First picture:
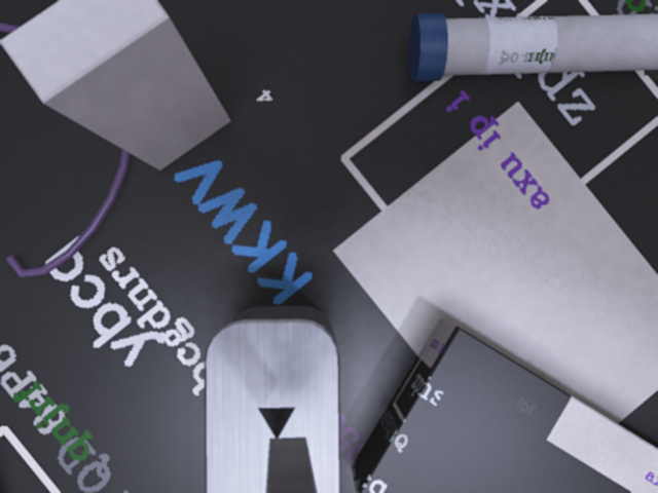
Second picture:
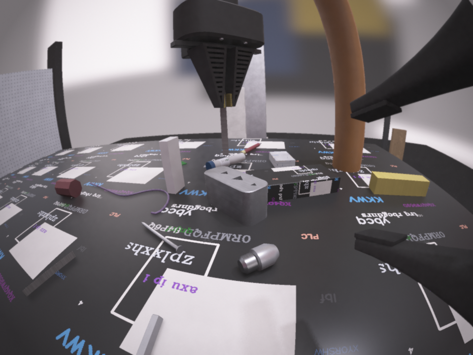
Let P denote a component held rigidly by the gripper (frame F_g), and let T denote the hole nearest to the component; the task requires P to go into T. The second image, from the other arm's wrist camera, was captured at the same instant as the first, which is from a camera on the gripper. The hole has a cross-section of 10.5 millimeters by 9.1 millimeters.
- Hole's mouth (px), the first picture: [276, 418]
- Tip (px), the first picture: [287, 448]
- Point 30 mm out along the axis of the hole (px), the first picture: [267, 459]
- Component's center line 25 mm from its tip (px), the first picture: [290, 483]
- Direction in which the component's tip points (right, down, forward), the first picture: [-0.09, 0.10, 0.99]
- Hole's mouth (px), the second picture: [225, 172]
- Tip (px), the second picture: [226, 155]
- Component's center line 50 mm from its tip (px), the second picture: [224, 114]
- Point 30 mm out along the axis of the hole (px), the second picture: [223, 150]
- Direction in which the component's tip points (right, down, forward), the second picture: [0.05, 0.96, 0.29]
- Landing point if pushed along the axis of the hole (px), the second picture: [227, 172]
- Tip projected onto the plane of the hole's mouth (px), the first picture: [291, 419]
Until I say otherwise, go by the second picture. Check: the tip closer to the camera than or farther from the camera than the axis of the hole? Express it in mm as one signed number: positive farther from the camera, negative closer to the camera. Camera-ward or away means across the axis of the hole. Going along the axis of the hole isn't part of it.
2.3
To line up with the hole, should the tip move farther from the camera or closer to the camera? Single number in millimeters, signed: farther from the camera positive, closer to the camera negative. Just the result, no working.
-2.3
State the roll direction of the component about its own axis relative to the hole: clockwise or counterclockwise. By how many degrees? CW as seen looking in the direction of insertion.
Clockwise, 0.1°
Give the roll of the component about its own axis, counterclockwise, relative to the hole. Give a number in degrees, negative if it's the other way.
-0.1
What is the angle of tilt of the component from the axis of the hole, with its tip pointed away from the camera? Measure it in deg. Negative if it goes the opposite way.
-5.8
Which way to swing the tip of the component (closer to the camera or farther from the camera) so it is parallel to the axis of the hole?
Farther
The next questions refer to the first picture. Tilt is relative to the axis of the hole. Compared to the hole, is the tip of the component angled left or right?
Left.
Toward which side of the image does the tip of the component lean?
Left
